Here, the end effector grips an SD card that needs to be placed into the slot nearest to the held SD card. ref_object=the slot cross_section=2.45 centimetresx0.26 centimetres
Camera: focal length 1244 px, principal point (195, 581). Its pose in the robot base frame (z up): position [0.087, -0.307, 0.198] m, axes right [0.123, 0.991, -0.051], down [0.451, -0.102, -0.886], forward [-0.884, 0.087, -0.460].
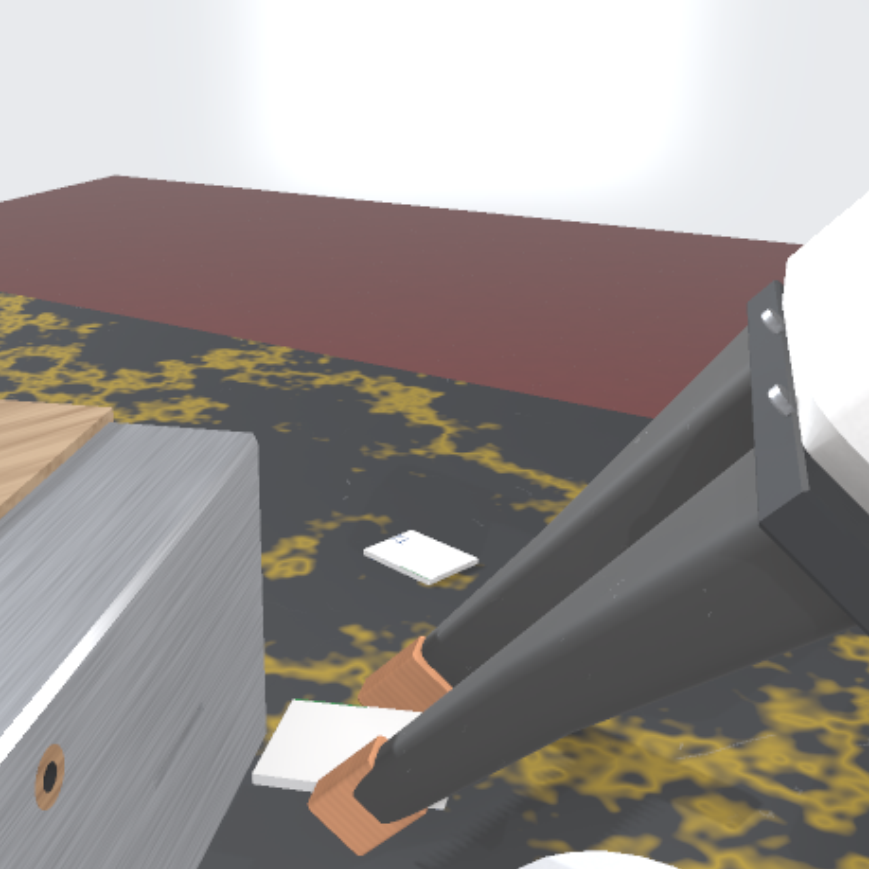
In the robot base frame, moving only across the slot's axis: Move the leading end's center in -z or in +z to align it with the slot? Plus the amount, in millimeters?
3.2 mm +z
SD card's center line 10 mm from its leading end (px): (328, 746)
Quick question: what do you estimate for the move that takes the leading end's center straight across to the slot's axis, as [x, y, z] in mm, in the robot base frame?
[8.5, -4.2, 3.2]
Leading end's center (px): (273, 739)
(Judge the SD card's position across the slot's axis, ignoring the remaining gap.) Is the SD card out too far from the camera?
Yes
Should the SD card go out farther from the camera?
No
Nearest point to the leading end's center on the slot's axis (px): (257, 755)
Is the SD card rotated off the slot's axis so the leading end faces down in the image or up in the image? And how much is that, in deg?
2° down
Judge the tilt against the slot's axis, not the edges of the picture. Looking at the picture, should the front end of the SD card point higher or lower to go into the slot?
higher
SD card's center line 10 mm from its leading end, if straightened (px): (329, 747)
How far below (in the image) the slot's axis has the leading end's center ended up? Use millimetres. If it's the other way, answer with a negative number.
-3.1
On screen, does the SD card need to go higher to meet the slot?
No
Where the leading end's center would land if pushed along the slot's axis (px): (199, 727)
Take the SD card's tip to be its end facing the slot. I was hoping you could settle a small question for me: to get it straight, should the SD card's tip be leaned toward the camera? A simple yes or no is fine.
Yes
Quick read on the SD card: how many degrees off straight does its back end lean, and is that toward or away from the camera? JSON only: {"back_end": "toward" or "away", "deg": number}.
{"back_end": "toward", "deg": 3}
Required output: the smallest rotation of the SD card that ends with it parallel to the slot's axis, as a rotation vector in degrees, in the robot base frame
[-3, 1, 1]
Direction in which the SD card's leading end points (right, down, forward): [-0.93, -0.07, 0.36]
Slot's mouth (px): (180, 742)
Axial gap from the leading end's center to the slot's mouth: 13.6 mm
